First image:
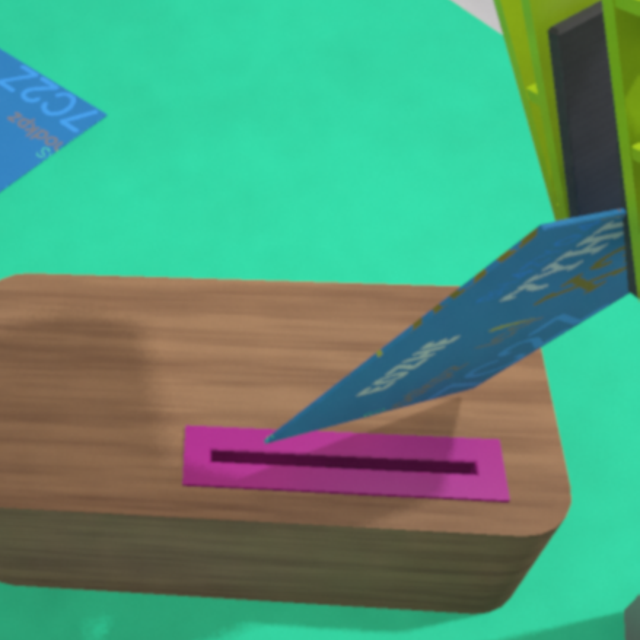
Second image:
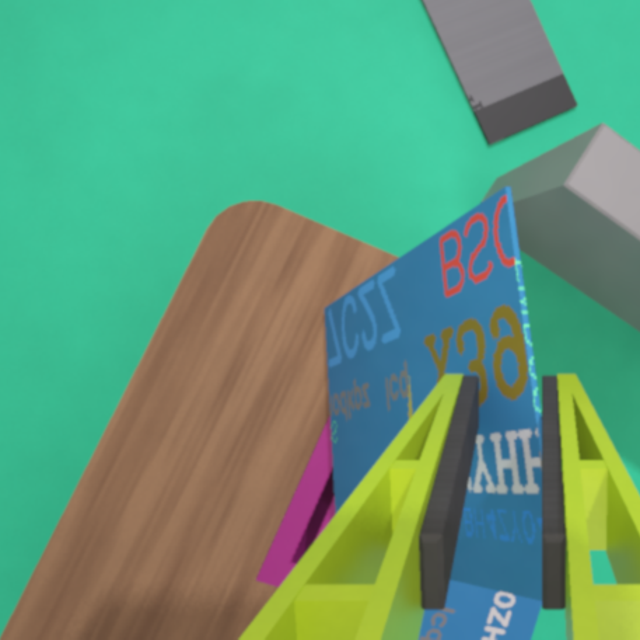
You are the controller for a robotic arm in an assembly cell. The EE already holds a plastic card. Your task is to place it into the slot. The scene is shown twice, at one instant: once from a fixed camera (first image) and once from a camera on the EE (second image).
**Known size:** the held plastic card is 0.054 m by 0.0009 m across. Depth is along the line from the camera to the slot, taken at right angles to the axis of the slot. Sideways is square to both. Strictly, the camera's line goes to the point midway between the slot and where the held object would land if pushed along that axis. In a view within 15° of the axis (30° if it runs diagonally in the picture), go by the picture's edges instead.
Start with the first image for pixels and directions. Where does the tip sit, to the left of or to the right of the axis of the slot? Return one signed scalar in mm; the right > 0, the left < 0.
+4
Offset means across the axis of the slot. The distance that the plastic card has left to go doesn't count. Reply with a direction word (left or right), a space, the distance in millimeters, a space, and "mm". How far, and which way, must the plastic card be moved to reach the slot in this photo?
left 4 mm
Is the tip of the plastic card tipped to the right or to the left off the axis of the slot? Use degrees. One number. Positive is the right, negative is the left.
-22
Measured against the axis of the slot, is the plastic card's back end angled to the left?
no
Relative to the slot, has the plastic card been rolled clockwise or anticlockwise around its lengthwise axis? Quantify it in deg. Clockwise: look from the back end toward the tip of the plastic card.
anticlockwise, 25°
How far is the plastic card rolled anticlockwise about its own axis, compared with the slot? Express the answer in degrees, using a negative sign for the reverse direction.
+25
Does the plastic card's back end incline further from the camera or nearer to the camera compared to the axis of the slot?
nearer
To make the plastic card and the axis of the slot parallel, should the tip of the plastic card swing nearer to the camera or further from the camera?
nearer
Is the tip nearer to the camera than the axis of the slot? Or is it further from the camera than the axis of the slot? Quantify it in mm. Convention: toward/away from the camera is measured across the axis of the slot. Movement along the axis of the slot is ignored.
further, 8 mm
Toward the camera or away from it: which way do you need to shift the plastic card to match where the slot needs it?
Toward
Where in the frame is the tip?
(373, 413)
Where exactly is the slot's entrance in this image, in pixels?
(341, 461)
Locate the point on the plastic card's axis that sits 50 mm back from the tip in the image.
(523, 312)
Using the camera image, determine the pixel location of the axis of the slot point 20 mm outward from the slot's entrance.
(354, 411)
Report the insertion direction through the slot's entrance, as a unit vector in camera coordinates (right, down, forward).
[0.06, 0.60, 0.79]
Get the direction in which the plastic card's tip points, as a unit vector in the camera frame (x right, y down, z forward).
[-0.27, 0.41, 0.87]
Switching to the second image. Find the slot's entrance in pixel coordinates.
(348, 448)
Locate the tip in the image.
(332, 424)
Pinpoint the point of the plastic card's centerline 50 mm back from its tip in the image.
(422, 404)
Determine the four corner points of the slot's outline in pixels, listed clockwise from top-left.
(390, 337), (402, 341), (303, 566), (290, 562)
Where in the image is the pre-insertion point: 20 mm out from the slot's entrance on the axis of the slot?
(350, 472)
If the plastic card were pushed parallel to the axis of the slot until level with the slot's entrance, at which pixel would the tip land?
(332, 416)
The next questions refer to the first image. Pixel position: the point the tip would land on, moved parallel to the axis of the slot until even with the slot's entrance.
(367, 435)
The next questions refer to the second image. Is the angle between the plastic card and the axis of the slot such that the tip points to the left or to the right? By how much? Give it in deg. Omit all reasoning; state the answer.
left, 17°
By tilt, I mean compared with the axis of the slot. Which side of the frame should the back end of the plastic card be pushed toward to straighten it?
Left
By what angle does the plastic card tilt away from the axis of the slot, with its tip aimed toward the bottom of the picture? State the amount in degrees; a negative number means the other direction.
+14
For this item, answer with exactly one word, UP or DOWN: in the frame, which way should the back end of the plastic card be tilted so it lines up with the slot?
DOWN
